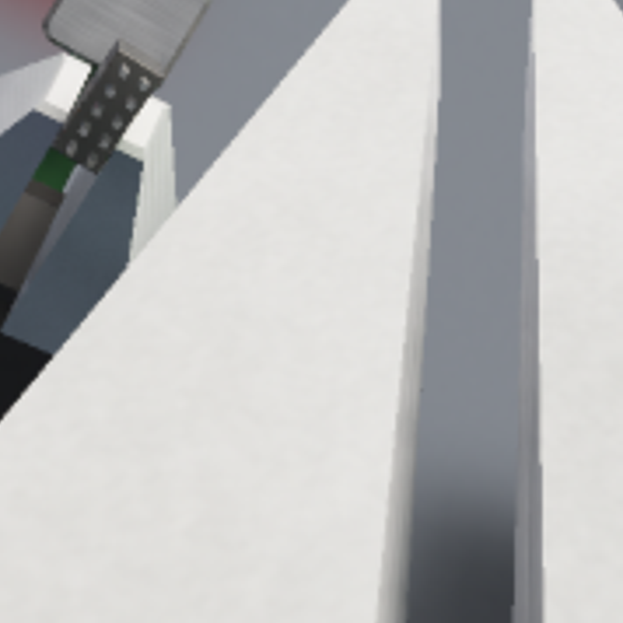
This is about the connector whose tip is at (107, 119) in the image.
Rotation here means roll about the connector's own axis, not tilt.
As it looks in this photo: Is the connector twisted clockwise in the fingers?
yes
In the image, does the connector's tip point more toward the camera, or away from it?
toward
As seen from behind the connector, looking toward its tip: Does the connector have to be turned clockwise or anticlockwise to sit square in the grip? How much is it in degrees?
6 deg clockwise
